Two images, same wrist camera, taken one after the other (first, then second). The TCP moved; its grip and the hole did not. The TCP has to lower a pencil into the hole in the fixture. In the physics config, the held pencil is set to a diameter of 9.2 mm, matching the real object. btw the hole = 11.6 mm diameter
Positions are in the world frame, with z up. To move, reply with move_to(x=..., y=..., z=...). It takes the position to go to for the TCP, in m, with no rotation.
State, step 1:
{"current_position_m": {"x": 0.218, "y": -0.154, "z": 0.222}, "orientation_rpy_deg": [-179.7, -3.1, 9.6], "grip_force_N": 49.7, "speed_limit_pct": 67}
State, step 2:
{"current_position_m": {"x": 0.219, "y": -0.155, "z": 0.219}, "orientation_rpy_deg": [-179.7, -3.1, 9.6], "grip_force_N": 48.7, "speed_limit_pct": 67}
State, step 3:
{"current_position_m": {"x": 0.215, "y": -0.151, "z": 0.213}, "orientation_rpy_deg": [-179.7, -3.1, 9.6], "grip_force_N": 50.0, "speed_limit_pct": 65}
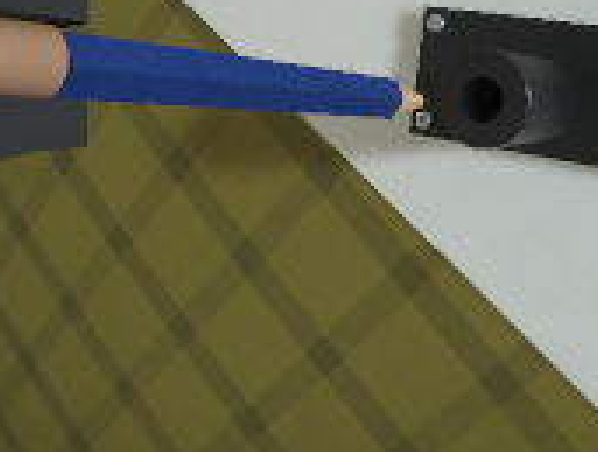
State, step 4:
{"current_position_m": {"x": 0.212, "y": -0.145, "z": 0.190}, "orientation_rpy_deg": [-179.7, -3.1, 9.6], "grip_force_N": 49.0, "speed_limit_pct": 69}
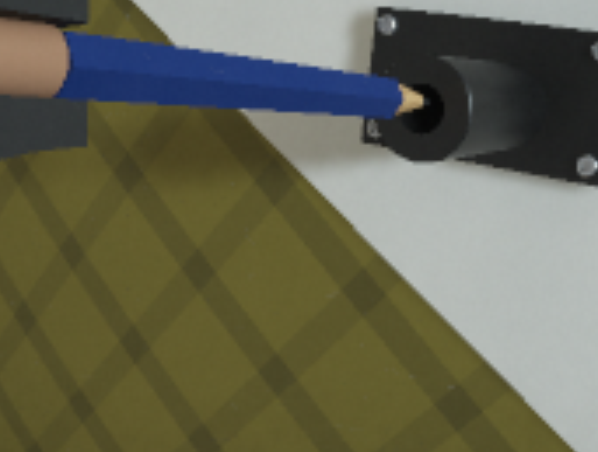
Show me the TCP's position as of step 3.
{"x": 0.215, "y": -0.151, "z": 0.213}

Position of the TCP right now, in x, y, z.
{"x": 0.212, "y": -0.145, "z": 0.190}
